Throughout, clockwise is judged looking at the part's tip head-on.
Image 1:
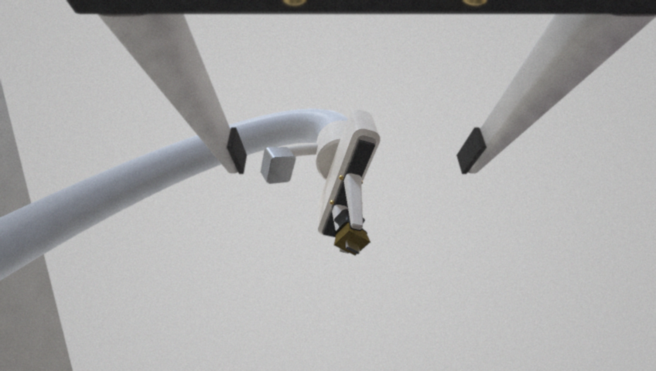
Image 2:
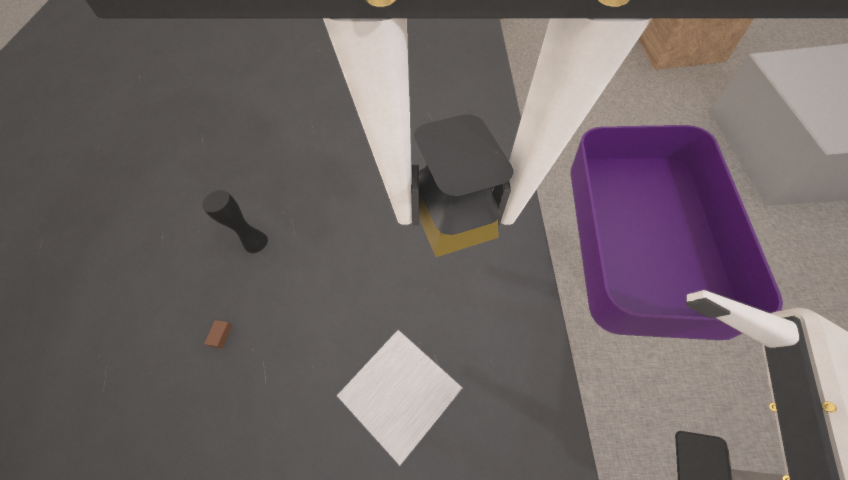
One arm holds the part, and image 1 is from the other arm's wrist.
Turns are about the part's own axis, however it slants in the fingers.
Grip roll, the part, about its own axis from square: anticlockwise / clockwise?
clockwise
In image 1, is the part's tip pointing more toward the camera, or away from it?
toward
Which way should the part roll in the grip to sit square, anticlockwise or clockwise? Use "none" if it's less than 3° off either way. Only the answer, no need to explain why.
anticlockwise
